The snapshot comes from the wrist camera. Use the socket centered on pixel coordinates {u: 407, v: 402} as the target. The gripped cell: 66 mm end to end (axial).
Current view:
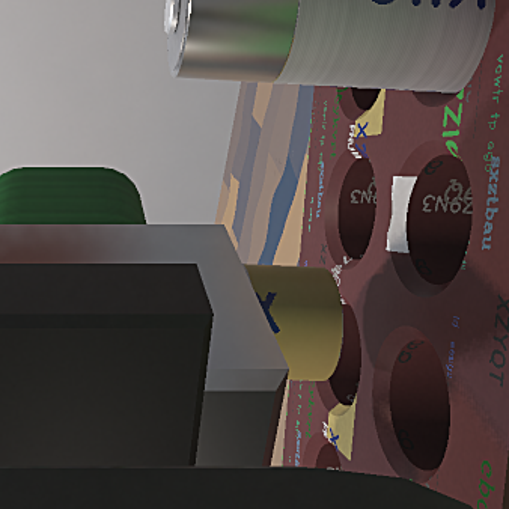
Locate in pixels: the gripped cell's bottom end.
(322, 323)

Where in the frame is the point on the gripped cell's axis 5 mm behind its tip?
(291, 322)

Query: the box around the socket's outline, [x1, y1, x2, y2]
[377, 339, 442, 470]

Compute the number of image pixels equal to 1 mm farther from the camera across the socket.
3.5

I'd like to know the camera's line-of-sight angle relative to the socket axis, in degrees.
63 degrees

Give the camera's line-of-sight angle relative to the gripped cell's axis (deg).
70 degrees

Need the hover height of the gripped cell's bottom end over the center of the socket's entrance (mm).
9.3 mm

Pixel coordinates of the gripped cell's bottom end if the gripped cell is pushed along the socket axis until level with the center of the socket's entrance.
(379, 326)

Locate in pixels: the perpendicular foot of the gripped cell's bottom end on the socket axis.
(344, 399)

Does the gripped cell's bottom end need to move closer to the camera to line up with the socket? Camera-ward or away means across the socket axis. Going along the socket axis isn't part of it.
yes

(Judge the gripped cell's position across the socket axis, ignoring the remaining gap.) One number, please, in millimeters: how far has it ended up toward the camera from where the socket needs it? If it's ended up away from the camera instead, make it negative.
-8.2 mm

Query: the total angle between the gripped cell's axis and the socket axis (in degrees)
1 degree
